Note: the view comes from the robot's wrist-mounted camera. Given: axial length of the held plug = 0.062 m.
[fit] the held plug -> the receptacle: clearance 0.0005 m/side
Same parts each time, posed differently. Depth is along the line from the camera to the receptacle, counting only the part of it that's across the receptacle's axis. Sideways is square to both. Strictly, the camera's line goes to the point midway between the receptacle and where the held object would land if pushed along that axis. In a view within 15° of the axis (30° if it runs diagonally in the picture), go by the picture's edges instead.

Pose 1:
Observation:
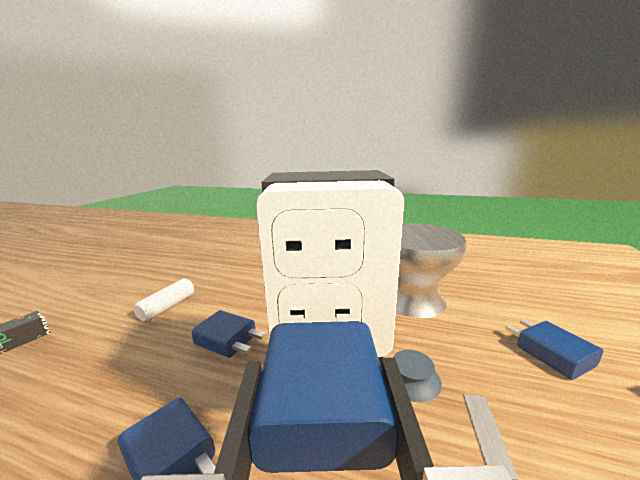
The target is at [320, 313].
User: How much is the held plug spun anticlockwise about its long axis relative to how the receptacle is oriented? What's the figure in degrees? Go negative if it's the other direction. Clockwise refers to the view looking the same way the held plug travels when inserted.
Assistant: 0.0
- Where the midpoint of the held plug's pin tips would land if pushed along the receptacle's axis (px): [320, 313]
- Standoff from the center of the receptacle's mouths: 3.4 mm

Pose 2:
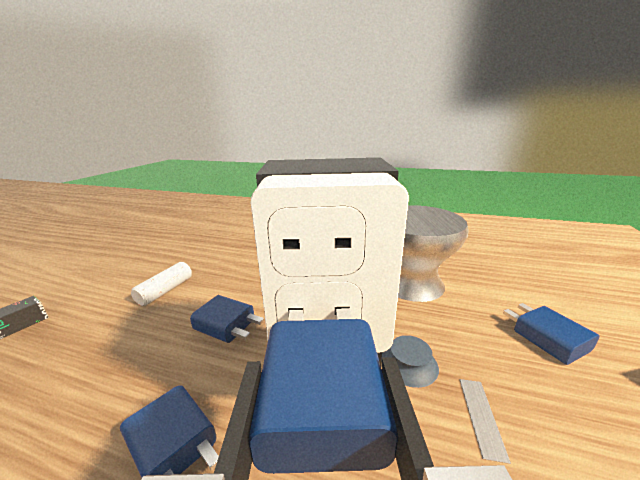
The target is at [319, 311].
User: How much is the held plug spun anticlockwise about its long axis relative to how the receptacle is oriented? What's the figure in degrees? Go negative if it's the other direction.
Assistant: 0.0
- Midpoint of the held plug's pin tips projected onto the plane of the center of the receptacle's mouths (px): [319, 311]
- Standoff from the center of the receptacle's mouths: 0.5 mm

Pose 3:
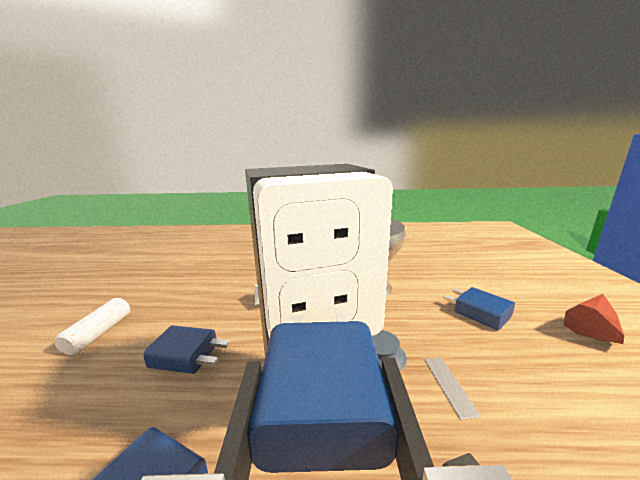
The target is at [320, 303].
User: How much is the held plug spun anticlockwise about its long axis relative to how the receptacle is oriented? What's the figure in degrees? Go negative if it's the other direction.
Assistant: 0.0
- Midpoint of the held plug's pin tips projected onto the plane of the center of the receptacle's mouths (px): [315, 308]
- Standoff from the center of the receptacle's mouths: 8.0 mm

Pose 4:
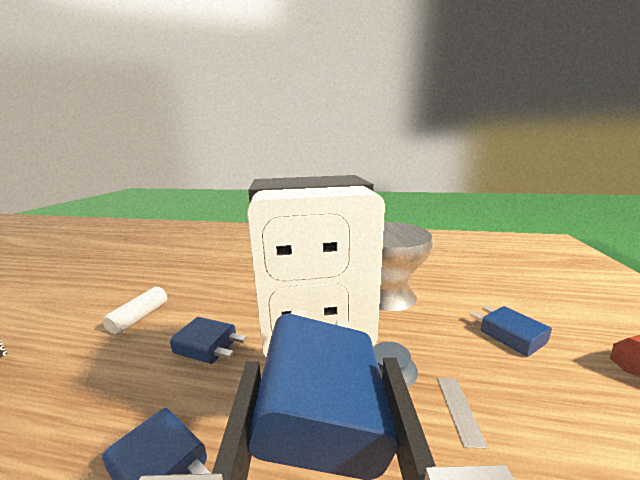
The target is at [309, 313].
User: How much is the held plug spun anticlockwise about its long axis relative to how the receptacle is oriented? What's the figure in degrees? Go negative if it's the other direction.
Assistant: -18.1
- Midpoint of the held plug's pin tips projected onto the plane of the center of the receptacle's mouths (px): [317, 305]
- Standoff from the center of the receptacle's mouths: 11.0 mm

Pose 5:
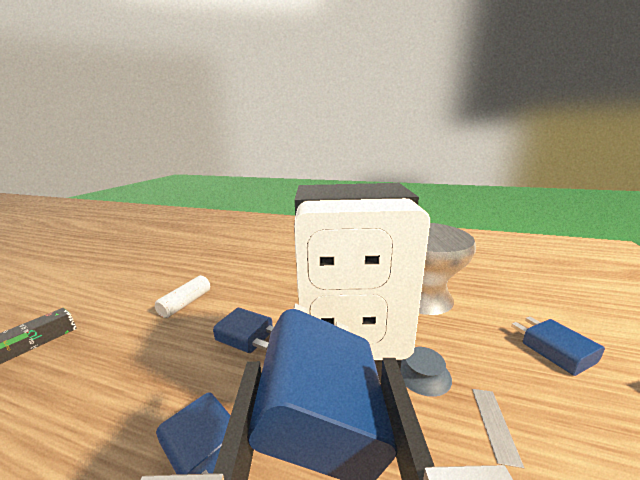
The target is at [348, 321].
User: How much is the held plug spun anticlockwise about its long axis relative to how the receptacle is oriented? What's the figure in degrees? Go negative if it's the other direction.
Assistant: -28.7
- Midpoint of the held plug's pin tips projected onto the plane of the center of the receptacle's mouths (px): [319, 303]
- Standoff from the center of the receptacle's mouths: 12.1 mm

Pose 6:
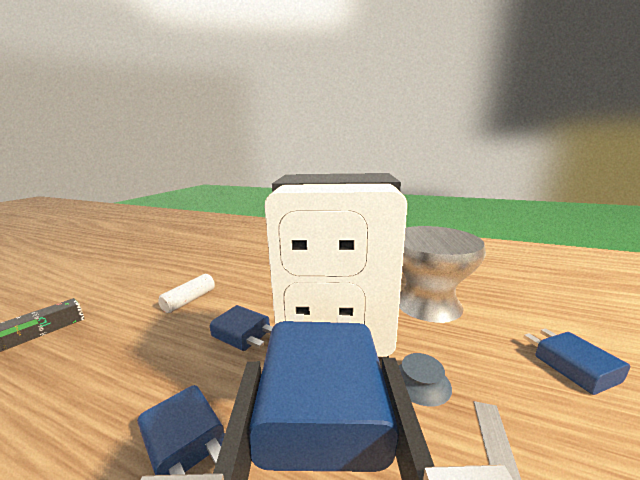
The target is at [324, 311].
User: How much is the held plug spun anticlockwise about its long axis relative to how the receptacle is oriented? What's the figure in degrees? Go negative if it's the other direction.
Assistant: -3.7
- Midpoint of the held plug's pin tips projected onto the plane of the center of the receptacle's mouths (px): [321, 308]
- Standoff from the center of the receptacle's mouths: 8.2 mm

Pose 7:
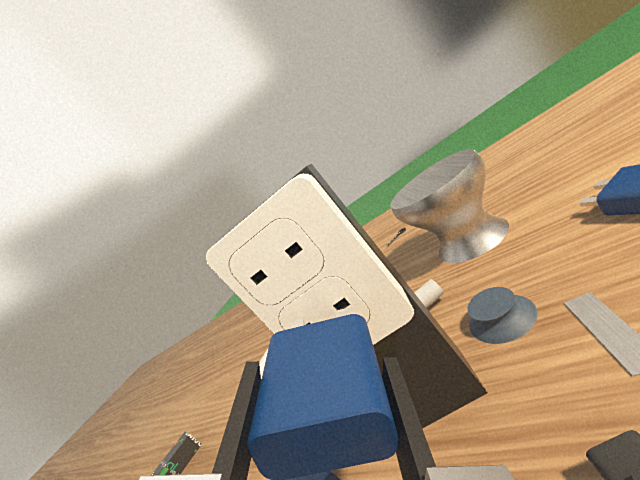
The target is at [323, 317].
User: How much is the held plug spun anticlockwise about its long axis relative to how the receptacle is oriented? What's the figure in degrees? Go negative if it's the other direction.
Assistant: -23.9
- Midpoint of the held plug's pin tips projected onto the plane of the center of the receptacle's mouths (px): [320, 313]
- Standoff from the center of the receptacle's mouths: 3.8 mm

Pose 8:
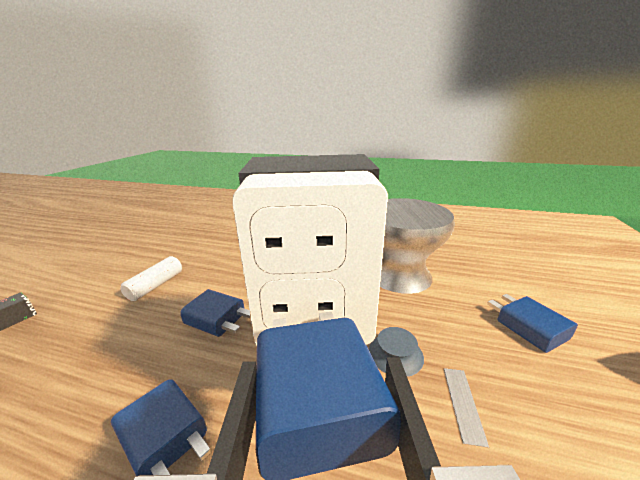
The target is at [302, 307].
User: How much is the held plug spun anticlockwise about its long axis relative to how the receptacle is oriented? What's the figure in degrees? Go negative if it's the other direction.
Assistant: 0.0
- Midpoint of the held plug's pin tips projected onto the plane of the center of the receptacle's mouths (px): [302, 311]
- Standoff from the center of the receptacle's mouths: 5.2 mm
